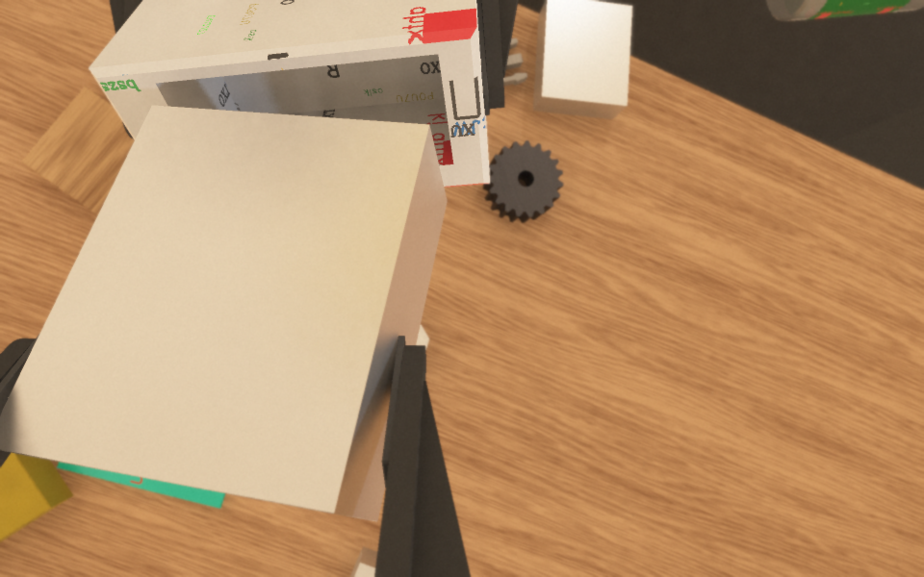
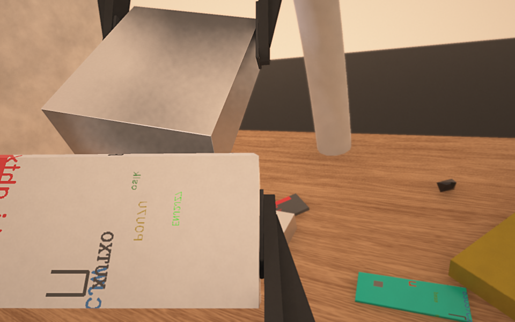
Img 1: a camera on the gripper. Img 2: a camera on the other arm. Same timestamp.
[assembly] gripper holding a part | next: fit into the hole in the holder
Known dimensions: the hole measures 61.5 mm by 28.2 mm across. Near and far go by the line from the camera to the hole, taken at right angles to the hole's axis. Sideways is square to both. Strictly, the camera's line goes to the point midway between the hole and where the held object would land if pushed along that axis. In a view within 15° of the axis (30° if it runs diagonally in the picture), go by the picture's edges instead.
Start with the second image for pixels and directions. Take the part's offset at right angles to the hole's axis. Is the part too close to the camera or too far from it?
Too far
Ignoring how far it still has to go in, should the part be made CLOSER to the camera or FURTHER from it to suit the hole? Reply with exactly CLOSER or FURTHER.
CLOSER
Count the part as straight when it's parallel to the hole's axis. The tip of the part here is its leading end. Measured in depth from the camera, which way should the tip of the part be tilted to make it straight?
Away from the camera
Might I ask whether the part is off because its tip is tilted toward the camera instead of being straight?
Yes
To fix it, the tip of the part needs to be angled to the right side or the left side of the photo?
It needs to be angled to the right side.
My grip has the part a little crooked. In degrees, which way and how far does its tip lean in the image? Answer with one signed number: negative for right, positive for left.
17.5°
